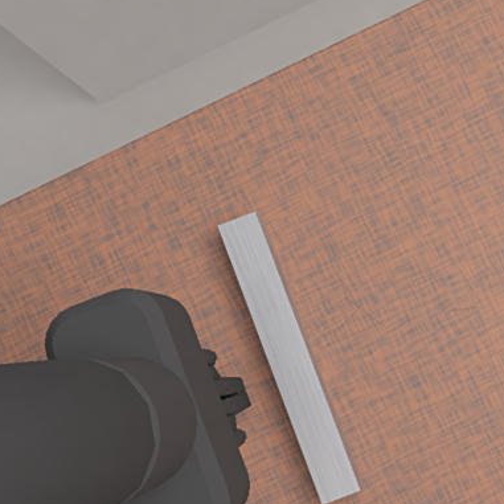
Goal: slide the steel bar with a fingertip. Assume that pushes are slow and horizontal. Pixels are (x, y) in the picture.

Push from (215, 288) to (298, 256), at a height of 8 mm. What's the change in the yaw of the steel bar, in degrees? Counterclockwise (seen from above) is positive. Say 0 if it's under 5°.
-25

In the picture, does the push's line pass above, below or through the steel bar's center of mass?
Above it

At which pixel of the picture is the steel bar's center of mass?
(291, 356)

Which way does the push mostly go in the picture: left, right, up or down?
right
